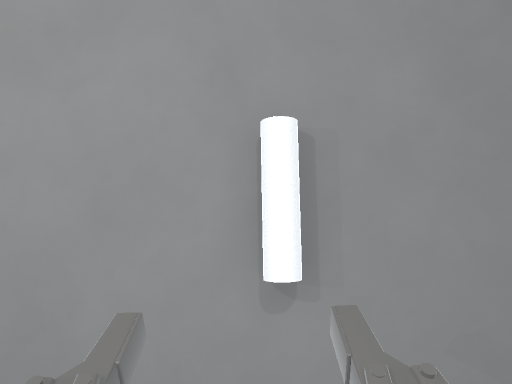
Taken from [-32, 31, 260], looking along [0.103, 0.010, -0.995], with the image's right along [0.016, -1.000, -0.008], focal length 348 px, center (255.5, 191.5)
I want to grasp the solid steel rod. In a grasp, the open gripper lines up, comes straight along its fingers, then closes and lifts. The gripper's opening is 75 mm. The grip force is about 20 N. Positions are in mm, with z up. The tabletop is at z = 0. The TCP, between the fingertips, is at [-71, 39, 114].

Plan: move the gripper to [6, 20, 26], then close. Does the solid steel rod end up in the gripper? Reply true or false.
false
